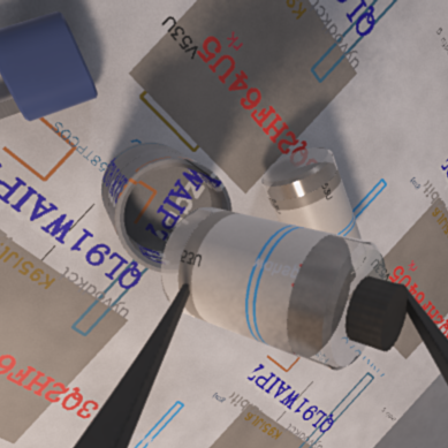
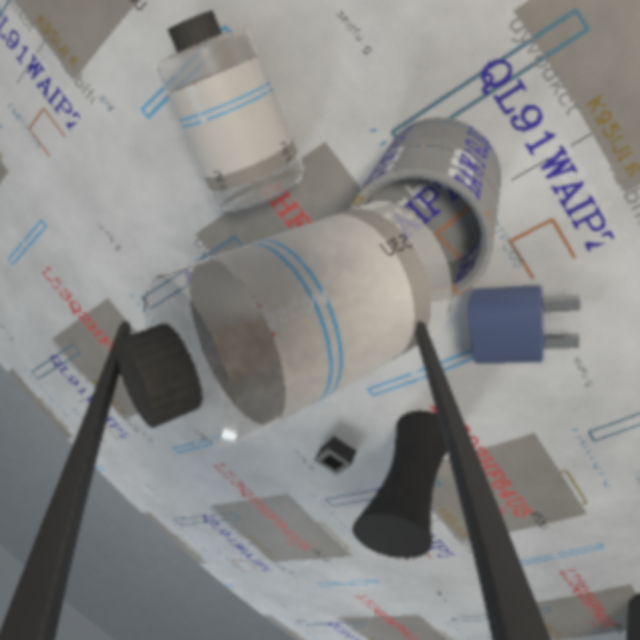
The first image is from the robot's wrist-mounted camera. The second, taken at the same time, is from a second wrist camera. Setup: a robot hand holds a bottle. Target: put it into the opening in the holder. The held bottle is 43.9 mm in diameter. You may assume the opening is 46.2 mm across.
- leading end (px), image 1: (198, 260)
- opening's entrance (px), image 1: (176, 218)
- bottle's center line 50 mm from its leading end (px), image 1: (303, 291)
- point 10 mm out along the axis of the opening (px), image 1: (181, 224)
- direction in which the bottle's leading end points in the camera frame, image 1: [-0.82, -0.24, 0.52]
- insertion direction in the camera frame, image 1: [-0.40, -0.35, 0.85]
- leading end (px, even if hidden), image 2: (399, 271)
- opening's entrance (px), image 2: (417, 240)
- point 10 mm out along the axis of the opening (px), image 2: (412, 254)
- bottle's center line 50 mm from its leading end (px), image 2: (259, 333)
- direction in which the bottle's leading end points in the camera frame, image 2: [0.82, -0.26, 0.51]
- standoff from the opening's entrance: 35 mm
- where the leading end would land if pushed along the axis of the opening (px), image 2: (420, 218)
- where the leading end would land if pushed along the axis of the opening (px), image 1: (178, 236)
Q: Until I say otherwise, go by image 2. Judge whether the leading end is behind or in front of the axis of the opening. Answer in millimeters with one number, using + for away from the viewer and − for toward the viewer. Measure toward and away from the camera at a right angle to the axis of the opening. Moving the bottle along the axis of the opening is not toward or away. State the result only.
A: -8
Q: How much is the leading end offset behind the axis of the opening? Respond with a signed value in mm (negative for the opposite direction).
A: -8
